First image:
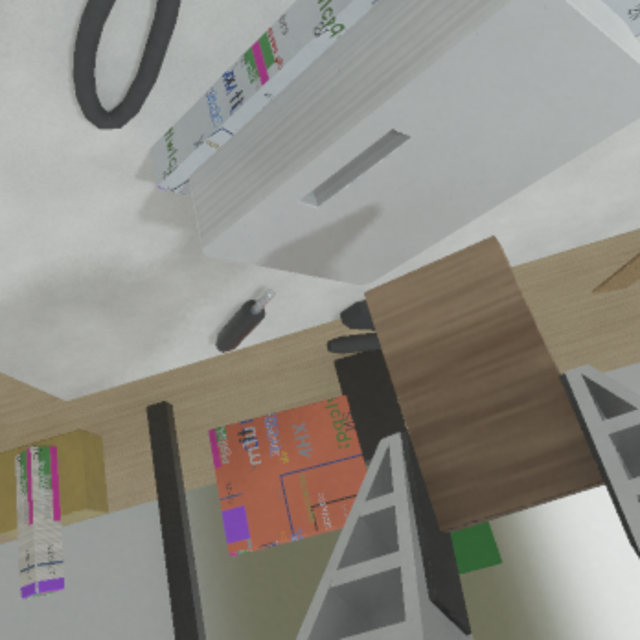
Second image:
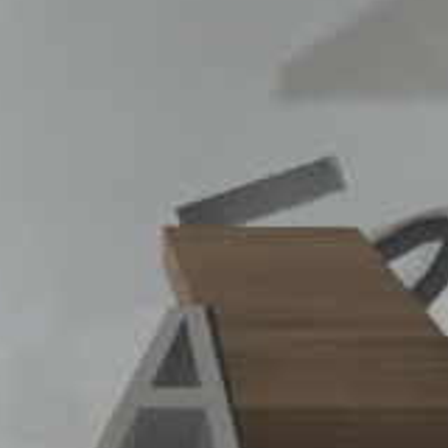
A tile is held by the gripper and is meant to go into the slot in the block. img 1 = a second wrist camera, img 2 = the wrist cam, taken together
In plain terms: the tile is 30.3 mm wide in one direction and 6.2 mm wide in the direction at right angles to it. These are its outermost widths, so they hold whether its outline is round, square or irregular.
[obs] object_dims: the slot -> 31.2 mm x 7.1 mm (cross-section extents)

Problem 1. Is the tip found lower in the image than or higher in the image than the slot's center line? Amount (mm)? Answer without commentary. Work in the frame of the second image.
3.3 mm higher
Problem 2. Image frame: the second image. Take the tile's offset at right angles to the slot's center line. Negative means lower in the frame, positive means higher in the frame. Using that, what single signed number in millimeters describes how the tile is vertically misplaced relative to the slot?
+3.3 mm
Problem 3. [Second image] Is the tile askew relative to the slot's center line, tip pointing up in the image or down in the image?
Up
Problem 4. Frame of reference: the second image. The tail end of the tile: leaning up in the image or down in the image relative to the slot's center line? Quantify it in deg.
2° down
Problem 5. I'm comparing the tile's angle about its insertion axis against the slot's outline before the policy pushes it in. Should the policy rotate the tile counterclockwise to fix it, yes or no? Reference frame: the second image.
Yes.
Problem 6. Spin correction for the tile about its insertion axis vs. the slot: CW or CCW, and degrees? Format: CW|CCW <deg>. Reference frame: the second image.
CCW 19
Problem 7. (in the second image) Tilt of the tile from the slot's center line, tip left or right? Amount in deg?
1° right
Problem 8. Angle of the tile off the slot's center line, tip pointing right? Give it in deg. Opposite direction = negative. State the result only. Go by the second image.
1
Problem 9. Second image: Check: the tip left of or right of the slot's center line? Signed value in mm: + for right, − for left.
-8.7
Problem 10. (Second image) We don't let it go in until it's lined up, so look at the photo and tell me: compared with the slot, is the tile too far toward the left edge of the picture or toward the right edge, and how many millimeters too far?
Toward the left edge, 8.7 mm
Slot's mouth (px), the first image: (352,171)
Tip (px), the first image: (431,268)
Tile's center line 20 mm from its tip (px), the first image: (465,355)
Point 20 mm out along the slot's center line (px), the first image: (377,245)
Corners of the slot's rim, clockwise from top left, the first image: (298,202), (392,129), (412,138), (318,208)
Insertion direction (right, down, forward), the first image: [-0.22, -0.83, 0.51]
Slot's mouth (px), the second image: (262,198)
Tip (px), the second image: (258,244)
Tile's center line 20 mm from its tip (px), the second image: (294,305)
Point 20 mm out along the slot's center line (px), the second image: (295,241)
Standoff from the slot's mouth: 28.7 mm
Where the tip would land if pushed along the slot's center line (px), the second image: (216,182)
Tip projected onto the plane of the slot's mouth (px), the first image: (391,161)
